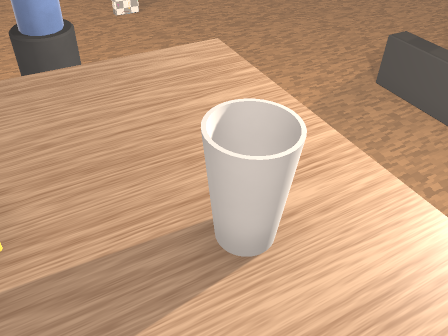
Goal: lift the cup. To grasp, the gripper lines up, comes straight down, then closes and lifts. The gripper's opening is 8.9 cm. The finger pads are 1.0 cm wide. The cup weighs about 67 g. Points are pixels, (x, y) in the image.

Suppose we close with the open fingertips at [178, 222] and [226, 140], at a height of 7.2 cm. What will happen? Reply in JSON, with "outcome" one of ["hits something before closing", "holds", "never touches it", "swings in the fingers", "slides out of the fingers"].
{"outcome": "hits something before closing"}
